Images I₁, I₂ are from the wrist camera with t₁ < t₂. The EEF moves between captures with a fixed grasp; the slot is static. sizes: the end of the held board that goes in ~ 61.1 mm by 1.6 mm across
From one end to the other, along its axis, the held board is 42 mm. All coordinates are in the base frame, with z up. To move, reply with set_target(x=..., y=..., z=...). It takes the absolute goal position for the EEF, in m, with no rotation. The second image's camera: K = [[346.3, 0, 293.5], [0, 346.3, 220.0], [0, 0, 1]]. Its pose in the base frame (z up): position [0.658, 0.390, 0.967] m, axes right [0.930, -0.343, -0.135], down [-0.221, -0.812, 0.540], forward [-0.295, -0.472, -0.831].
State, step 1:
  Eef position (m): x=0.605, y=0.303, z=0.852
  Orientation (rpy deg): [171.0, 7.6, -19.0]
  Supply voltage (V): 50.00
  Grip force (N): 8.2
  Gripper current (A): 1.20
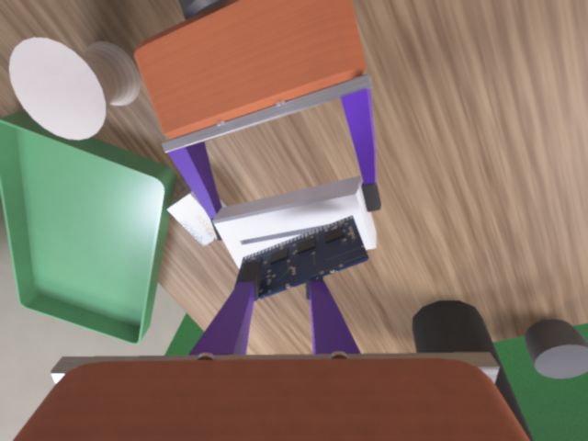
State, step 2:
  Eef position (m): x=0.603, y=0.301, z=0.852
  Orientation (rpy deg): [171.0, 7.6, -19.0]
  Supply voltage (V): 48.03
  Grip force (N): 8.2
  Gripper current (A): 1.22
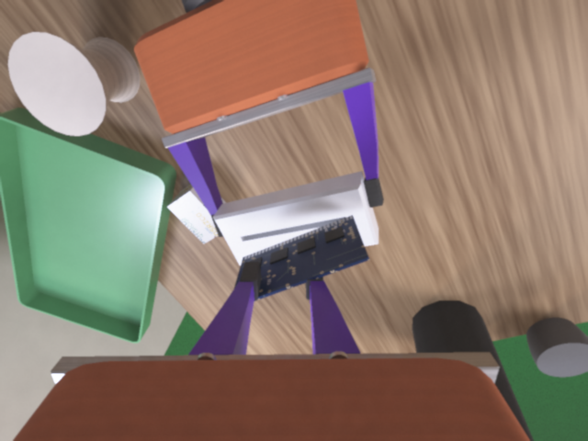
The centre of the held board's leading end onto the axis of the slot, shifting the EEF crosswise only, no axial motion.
set_target(x=0.597, y=0.299, z=0.852)

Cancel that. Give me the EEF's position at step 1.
x=0.605, y=0.303, z=0.852
